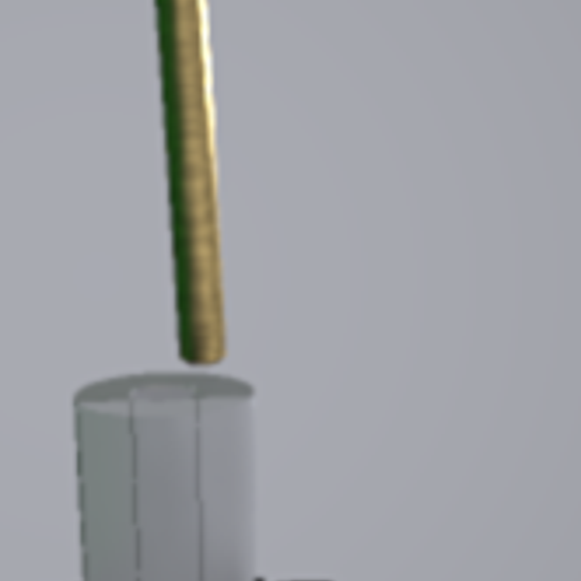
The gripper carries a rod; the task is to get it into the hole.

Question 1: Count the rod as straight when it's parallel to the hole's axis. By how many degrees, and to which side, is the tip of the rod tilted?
2° to the right
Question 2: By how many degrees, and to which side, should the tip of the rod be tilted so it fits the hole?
2° to the left
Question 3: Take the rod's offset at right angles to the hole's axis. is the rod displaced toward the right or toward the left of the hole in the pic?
toward the right
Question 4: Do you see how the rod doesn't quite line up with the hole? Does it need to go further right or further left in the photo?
It needs to go further left.
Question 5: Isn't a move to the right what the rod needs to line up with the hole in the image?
No
